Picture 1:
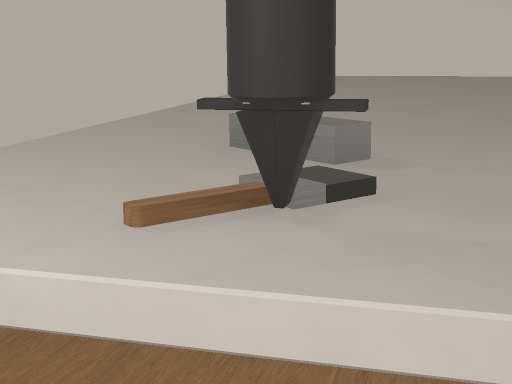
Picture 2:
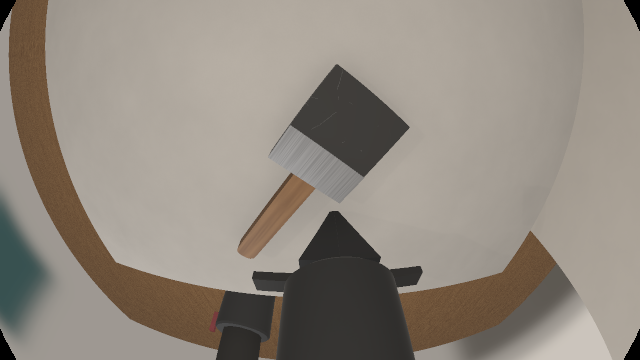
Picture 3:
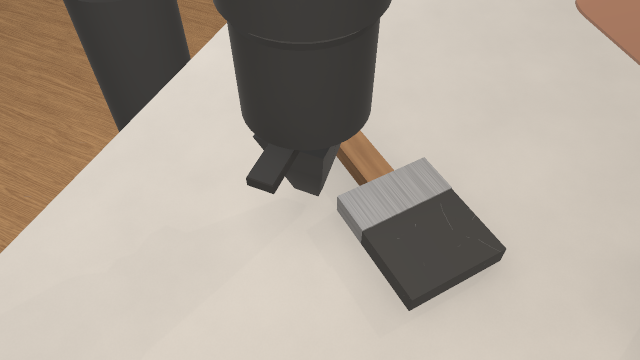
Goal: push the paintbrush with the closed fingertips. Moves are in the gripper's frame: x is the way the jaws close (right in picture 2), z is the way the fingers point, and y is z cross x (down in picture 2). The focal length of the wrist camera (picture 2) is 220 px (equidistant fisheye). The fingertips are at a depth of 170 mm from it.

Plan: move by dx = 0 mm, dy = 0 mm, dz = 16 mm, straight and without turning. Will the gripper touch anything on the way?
Yes.

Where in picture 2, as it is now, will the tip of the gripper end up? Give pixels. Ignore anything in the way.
(332, 205)
